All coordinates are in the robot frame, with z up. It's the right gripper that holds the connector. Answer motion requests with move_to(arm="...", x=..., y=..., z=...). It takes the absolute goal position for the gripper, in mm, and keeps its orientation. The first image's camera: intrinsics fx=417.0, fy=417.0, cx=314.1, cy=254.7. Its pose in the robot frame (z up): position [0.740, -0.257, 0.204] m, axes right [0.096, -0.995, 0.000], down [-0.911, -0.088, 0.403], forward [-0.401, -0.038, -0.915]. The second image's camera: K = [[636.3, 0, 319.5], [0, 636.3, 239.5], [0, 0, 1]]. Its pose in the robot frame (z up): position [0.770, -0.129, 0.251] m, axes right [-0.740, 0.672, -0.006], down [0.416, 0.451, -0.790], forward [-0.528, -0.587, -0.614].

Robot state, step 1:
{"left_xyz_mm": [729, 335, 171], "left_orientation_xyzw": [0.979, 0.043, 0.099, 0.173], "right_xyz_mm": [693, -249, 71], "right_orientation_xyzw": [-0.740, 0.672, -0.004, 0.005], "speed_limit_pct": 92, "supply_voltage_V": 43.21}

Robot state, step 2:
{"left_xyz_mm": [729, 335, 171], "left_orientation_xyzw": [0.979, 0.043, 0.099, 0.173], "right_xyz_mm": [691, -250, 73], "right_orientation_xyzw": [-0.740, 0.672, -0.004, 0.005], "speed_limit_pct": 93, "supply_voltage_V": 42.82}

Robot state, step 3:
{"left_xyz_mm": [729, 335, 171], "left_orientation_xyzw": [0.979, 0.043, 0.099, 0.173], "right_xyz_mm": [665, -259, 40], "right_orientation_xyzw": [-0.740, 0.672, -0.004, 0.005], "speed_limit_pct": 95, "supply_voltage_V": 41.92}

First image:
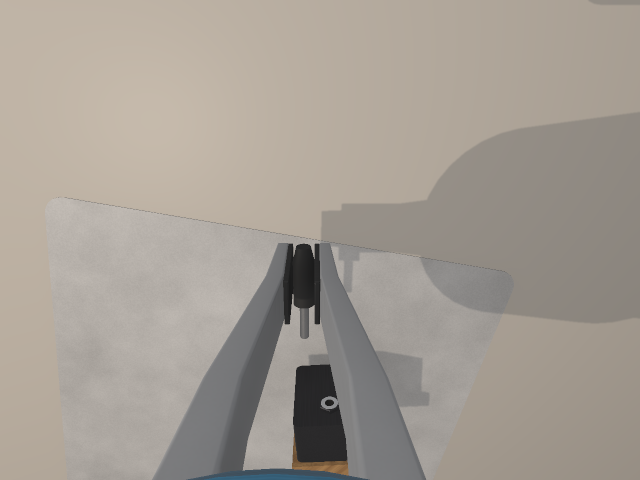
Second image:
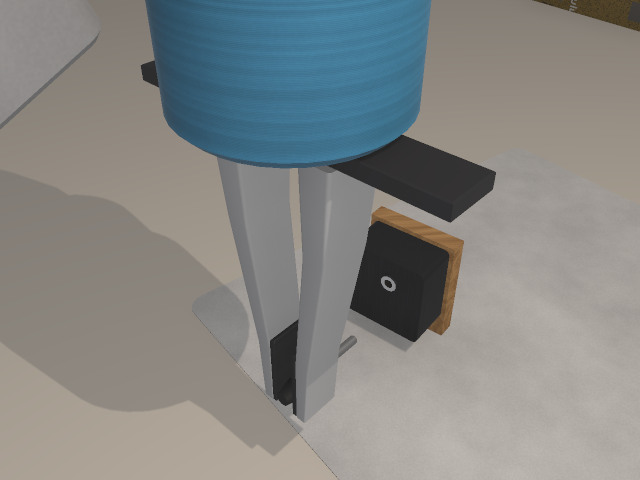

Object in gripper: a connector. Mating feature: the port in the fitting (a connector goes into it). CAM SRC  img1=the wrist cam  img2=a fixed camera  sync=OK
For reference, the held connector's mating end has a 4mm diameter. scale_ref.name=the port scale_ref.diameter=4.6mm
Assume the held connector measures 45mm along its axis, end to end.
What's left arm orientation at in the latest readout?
[0.979, 0.043, 0.099, 0.173]
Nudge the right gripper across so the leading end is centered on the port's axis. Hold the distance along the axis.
move_to(arm="right", x=666, y=-268, z=38)
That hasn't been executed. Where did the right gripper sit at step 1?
[693, -249, 71]
